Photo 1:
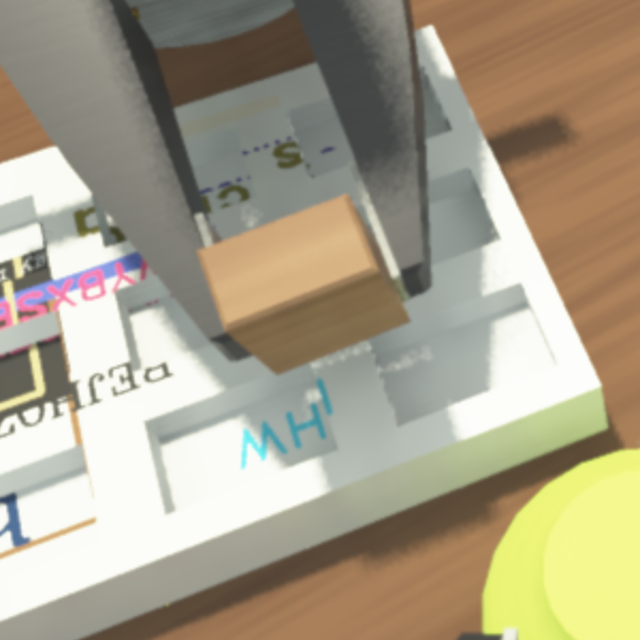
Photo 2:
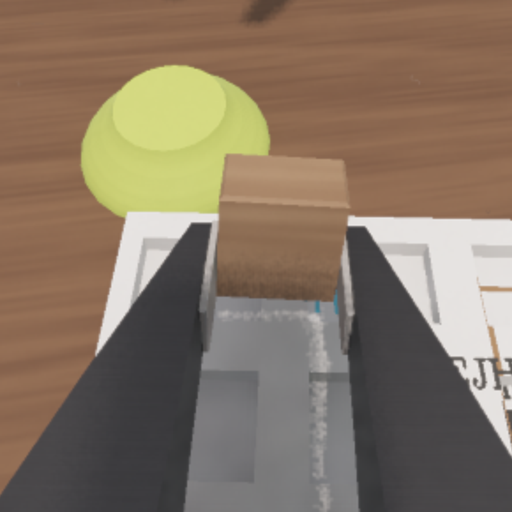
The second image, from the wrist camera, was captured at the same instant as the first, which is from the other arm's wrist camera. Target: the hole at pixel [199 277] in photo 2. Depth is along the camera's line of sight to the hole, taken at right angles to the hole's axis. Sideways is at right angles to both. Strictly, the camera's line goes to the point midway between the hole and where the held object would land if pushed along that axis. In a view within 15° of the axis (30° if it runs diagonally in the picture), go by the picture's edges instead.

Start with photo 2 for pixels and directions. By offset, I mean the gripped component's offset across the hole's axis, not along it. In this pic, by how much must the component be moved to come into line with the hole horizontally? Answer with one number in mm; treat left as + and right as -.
+18.0 mm
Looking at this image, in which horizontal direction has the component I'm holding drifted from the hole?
To the right.
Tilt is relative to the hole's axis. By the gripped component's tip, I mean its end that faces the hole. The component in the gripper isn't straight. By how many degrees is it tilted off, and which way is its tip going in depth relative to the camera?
15°, tip toward the camera
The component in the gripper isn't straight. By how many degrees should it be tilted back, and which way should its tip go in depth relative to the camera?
15°, tip away from the camera
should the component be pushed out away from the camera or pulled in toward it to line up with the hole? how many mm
pushed out away from the camera, 9.7 mm
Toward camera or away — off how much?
9.7 mm toward the camera.
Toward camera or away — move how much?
9.7 mm away from the camera.
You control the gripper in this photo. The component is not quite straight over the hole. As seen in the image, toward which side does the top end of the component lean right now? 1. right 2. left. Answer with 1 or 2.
1
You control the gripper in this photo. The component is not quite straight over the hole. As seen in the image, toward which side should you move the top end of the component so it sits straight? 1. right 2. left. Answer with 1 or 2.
2
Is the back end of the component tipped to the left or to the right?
right
